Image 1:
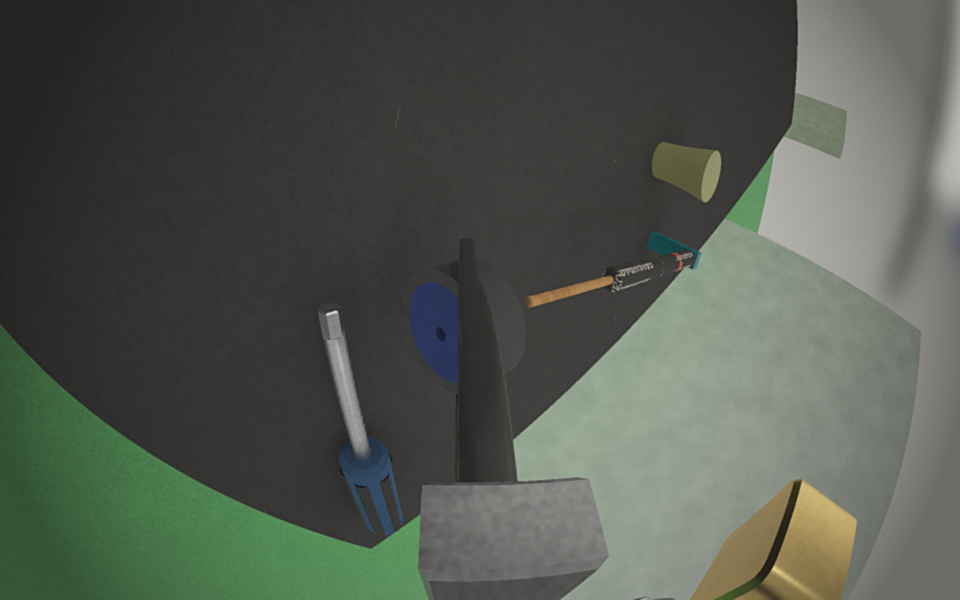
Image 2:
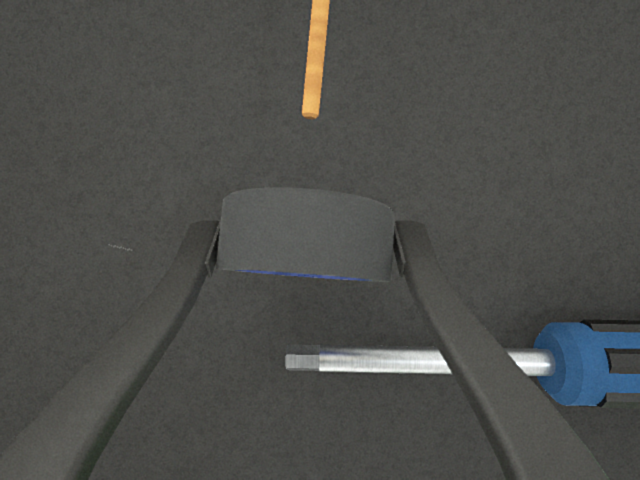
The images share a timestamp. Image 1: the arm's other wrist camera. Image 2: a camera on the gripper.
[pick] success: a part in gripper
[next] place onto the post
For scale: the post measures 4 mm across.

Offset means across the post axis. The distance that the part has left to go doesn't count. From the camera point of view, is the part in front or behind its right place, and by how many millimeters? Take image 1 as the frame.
Behind, 2.3 mm
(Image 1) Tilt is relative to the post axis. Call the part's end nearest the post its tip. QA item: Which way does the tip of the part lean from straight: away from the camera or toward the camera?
The tip leans 6° away from the camera.
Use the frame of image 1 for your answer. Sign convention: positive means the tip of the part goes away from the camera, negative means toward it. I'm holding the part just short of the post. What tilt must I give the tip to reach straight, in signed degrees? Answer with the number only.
-6
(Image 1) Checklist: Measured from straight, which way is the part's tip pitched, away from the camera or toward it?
The tip is pitched 6° away from the camera.
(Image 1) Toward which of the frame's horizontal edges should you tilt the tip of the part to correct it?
Toward the bottom edge
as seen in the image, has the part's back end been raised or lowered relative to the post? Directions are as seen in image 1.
it's been lowered.
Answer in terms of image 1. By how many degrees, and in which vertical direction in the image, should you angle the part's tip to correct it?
6° down
